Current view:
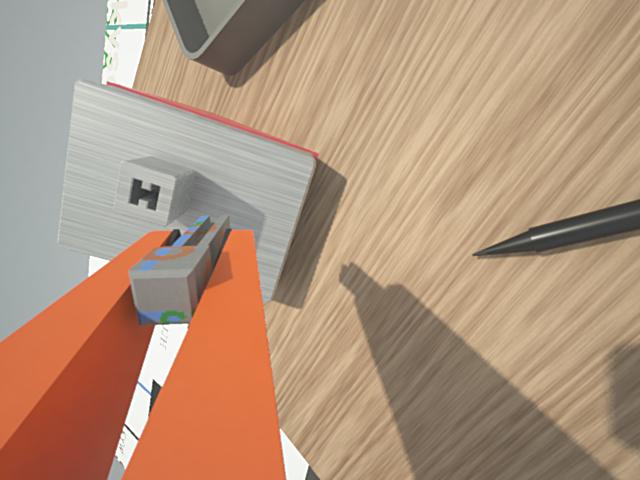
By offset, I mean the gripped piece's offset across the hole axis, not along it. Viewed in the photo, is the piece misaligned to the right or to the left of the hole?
Right

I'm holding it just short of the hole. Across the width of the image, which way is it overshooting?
To the right.

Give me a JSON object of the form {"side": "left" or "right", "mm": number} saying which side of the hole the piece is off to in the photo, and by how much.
{"side": "right", "mm": 23.5}

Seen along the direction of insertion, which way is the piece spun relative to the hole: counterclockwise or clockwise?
It's spun counterclockwise.

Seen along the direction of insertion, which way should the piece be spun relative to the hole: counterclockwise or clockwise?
It should be spun clockwise.

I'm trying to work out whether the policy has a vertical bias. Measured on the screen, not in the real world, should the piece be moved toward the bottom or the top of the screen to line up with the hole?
Top

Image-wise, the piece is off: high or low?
Low

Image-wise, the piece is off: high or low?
Low
